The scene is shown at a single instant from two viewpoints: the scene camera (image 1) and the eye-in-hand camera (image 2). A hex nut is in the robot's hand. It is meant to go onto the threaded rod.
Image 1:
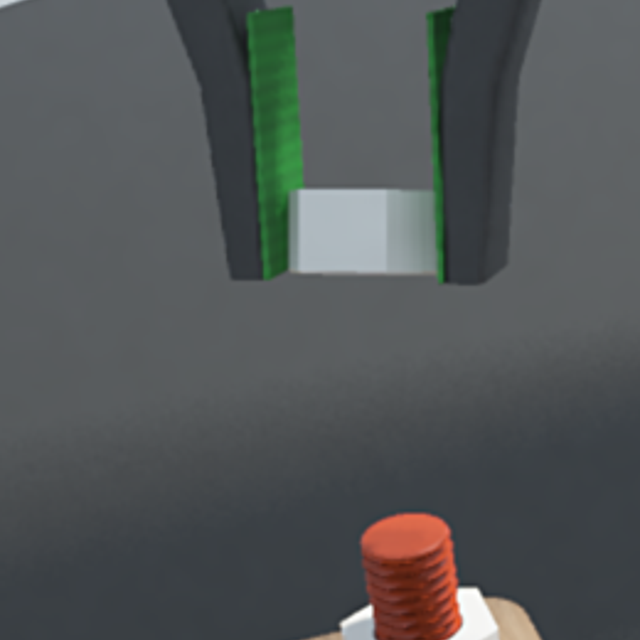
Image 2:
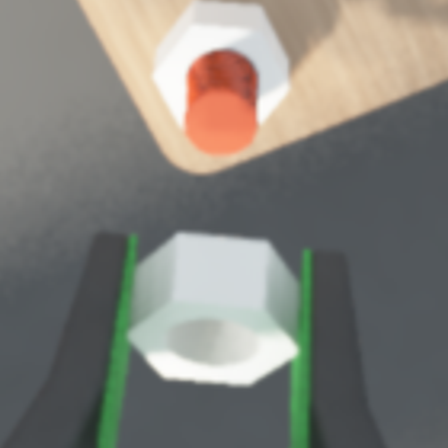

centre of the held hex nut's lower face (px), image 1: (370, 272)
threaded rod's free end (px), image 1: (404, 534)
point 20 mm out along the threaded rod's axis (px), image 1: (378, 369)
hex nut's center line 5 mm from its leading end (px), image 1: (370, 225)
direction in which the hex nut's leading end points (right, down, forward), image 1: [-0.01, 1.00, 0.04]
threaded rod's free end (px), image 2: (220, 124)
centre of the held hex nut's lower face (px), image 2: (217, 276)
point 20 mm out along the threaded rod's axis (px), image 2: (219, 211)
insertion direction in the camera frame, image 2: [0.02, -0.43, 0.90]
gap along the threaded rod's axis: 30.3 mm
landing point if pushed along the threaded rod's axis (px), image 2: (219, 137)
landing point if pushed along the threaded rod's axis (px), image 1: (409, 525)
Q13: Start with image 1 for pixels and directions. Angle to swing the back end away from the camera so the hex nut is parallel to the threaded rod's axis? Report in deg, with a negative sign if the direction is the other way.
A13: -19
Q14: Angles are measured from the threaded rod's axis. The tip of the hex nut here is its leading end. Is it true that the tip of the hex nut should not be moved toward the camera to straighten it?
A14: Yes
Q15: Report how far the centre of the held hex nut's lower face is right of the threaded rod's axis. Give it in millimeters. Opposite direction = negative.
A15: +0.7
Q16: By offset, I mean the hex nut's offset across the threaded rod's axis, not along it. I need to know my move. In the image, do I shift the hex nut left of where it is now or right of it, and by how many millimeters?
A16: Left of it, 0.7 mm
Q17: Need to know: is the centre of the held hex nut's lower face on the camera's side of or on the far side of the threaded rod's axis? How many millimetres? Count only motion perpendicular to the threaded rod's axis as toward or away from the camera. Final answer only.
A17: far side, 1.7 mm
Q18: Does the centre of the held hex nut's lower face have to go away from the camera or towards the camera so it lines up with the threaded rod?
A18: towards
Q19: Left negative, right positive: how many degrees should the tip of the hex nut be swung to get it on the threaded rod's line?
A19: 9°
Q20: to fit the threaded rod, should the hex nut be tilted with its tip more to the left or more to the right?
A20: right
